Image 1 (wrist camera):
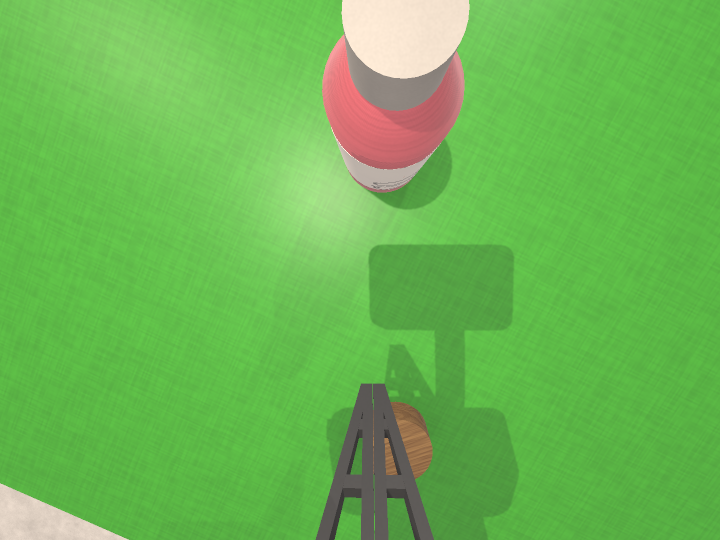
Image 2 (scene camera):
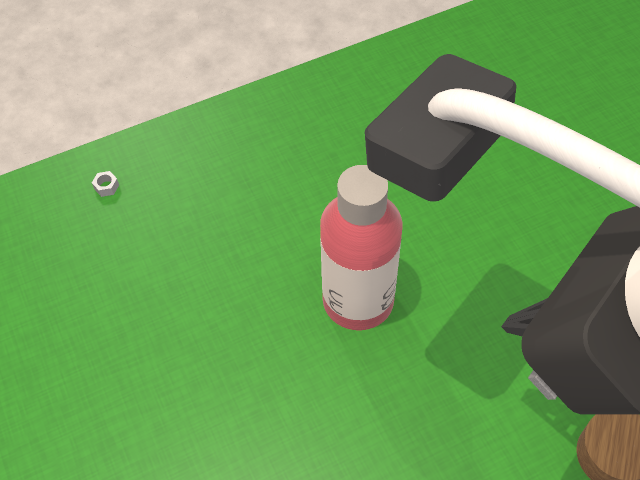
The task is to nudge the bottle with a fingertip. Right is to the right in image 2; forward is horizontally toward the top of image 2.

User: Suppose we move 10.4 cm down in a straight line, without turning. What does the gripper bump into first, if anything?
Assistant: The table
